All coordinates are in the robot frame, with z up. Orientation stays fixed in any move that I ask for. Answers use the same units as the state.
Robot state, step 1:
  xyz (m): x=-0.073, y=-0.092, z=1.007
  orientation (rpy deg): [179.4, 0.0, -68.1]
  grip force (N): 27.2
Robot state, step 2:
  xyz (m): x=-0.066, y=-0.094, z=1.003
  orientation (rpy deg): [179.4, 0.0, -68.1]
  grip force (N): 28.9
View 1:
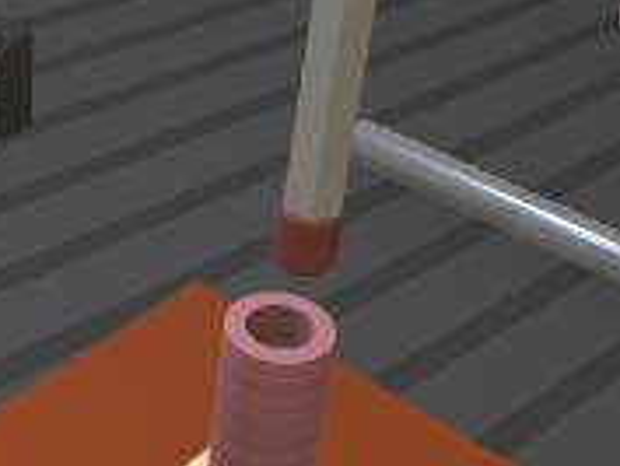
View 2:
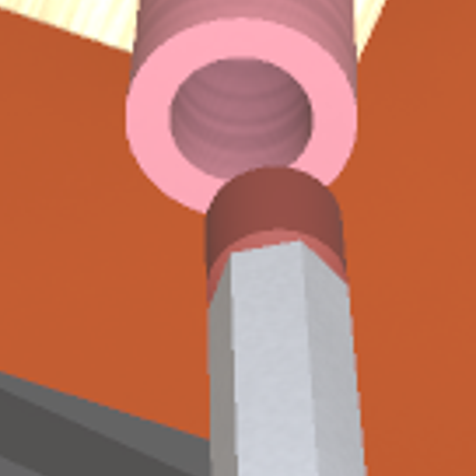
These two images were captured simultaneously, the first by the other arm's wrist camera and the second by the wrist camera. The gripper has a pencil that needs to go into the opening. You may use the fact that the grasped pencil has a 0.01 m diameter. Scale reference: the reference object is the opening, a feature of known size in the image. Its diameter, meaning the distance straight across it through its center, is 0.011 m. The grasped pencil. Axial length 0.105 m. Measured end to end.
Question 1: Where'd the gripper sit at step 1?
x=-0.073, y=-0.092, z=1.007
